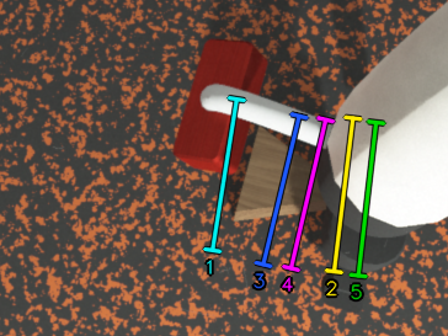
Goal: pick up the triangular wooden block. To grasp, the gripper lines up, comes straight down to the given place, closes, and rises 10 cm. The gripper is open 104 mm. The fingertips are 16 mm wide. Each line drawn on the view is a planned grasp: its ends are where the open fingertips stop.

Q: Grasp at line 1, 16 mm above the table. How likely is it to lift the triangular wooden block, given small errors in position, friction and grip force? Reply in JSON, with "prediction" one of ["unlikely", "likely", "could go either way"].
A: {"prediction": "unlikely"}
